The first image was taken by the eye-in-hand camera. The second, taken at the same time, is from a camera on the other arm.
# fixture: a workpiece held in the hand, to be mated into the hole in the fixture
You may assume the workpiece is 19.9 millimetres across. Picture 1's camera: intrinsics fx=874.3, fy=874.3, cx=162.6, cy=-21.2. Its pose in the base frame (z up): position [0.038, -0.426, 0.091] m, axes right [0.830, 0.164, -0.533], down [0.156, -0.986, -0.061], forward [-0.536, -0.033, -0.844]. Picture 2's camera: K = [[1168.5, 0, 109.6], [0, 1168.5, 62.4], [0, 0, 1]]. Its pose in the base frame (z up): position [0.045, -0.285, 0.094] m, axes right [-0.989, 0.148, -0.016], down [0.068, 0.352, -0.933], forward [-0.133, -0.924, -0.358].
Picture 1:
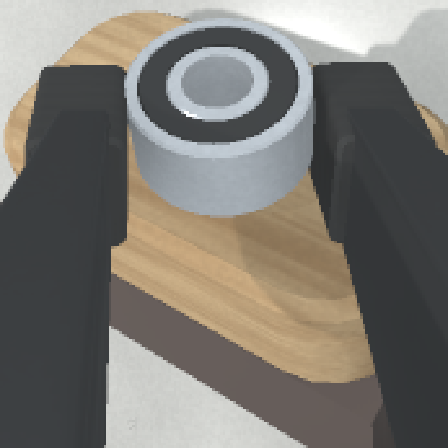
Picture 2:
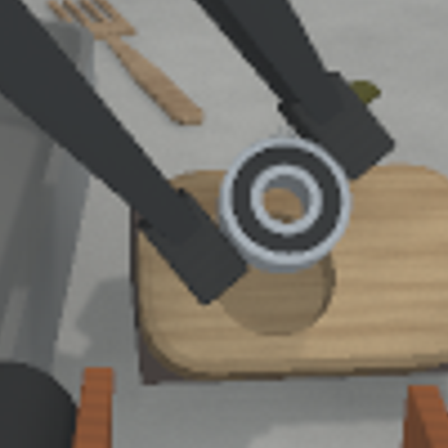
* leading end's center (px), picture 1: [223, 140]
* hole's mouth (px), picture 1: [269, 142]
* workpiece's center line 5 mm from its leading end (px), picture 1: [220, 110]
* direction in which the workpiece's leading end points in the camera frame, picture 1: [0.11, 0.77, 0.63]
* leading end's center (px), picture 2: [279, 211]
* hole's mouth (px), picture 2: [273, 273]
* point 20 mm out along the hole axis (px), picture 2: [293, 249]
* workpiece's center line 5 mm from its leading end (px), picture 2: [282, 205]
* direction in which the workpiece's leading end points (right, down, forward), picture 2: [0.02, 0.32, 0.95]
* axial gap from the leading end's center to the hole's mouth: 9 mm
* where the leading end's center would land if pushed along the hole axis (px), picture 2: [270, 223]
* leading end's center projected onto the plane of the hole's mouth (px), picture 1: [232, 190]
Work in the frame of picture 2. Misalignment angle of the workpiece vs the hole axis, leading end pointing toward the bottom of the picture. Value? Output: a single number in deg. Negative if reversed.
-2
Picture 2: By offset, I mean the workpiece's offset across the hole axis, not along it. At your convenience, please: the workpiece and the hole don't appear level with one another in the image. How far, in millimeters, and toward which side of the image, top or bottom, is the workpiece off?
Toward the top, 8 mm
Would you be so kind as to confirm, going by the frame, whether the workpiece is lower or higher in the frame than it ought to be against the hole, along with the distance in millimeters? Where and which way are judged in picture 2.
Higher, 8 mm
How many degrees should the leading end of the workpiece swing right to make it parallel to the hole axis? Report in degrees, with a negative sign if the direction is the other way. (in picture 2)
-2
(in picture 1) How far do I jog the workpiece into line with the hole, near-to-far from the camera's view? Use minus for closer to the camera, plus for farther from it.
+6 mm
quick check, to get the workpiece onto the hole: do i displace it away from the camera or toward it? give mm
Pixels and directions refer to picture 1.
away from the camera, 6 mm
